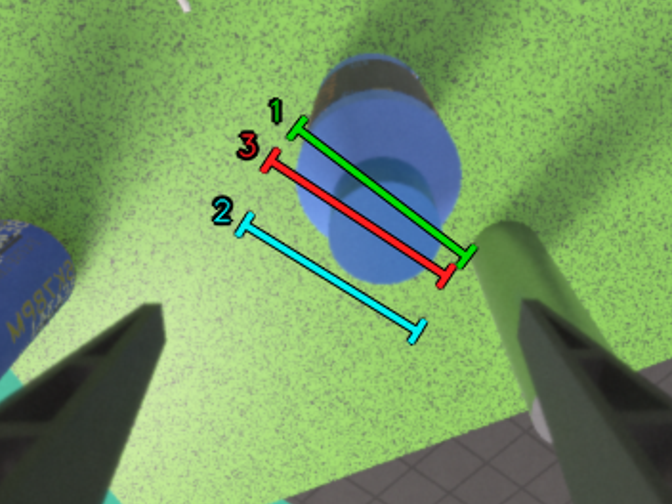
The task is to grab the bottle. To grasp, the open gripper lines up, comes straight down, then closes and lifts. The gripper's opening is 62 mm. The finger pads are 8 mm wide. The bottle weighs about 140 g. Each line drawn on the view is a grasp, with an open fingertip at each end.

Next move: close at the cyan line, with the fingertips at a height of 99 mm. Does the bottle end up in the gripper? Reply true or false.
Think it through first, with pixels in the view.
Open fingertips: [244, 224] and [417, 331]
Way in: clear.
Between the pads: nothing. They close 10 mm to the side of it.
Answer: false
